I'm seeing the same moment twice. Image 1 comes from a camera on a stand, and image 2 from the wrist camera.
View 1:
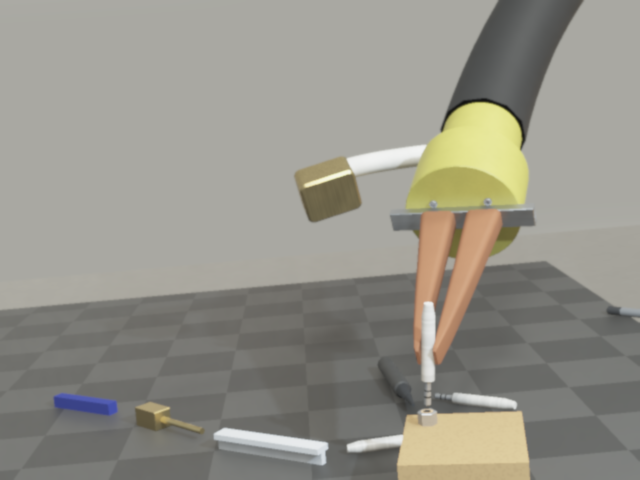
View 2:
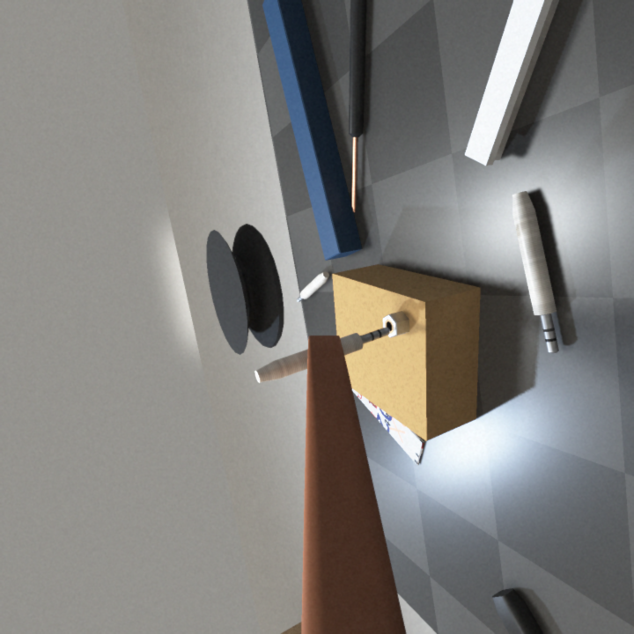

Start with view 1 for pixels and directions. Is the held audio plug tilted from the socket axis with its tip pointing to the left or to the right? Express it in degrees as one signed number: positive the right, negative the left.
-4

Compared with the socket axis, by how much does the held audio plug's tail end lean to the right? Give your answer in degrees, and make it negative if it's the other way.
4

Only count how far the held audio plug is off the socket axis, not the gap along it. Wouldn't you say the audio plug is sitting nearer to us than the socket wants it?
No

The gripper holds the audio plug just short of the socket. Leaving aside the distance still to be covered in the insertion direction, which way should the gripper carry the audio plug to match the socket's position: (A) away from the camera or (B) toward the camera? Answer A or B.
B

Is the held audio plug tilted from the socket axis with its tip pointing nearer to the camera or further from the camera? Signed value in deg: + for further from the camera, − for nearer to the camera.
3
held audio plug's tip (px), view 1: (427, 404)
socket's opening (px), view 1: (426, 411)
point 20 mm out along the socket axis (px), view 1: (424, 375)
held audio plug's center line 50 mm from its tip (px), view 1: (428, 314)
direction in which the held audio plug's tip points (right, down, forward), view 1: [0.02, 0.98, 0.21]
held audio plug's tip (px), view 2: (388, 330)
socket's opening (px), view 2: (389, 326)
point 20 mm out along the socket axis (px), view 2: (347, 338)
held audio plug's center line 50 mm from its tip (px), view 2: (272, 371)
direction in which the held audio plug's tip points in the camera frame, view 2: [0.89, -0.28, 0.36]
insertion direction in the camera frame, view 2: [0.88, -0.22, 0.42]
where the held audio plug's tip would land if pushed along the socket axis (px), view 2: (393, 329)
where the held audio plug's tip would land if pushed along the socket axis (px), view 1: (428, 409)

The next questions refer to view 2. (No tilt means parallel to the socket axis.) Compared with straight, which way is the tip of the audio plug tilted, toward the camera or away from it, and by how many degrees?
Toward the camera, 4°
